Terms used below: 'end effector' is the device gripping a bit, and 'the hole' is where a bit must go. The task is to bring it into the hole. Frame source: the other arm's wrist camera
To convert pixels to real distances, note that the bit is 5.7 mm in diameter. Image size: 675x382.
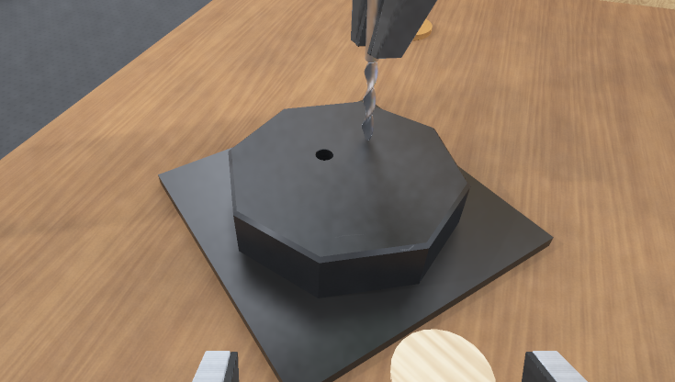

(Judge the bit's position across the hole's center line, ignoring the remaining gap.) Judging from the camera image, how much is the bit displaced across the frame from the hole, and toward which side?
19 mm toward the right
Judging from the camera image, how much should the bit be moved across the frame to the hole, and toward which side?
19 mm toward the left
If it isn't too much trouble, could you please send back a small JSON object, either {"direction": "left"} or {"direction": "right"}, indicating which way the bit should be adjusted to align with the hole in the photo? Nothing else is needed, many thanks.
{"direction": "left"}
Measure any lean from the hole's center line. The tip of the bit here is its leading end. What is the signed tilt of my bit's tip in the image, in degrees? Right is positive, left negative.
2°
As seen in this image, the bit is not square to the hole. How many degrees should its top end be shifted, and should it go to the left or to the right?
2 degrees, to the right
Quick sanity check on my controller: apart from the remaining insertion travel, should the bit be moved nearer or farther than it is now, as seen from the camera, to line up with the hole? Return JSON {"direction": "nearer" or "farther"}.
{"direction": "nearer"}
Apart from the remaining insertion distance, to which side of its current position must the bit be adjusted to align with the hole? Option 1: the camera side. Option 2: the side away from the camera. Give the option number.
1
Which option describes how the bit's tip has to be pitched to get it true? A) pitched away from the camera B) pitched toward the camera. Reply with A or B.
B
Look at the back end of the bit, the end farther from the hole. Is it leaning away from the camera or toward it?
Toward it
